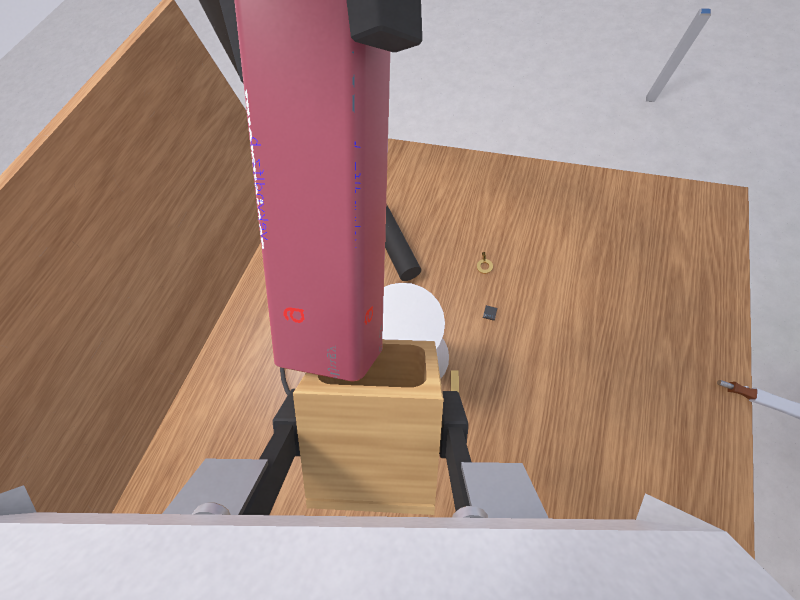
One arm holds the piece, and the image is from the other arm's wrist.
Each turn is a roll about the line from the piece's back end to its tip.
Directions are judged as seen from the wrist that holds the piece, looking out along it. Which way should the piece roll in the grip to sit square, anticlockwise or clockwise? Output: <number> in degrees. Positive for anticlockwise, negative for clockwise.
-22
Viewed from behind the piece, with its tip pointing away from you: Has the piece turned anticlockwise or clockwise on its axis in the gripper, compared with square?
anticlockwise
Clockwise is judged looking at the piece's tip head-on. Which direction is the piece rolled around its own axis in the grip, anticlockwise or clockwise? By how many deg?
22° clockwise
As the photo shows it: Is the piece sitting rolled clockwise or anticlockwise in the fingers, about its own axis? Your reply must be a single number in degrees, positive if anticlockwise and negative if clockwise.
22
